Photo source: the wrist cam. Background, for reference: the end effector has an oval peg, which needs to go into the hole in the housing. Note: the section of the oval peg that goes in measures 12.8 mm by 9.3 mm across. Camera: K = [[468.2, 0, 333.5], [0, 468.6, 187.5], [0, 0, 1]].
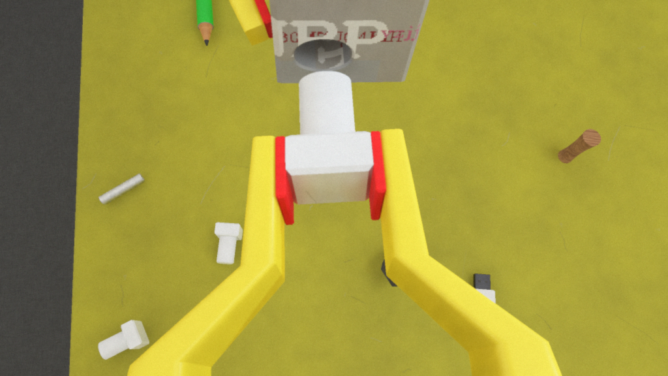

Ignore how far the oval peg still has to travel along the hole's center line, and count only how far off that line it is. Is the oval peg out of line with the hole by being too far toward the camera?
No
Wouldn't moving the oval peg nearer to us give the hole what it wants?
Yes
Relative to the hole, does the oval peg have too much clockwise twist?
No.
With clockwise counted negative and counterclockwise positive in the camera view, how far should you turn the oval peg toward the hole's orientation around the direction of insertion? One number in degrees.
-3.9°
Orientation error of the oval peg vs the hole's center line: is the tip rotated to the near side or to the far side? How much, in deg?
0.0°
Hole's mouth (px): (323, 56)
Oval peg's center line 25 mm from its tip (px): (329, 172)
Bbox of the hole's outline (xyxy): [293, 40, 352, 70]
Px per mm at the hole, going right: 4.1
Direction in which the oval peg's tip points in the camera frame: [-0.05, -0.91, 0.41]
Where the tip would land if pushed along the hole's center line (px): (323, 61)
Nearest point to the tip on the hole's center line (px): (324, 75)
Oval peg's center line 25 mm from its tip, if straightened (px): (329, 172)
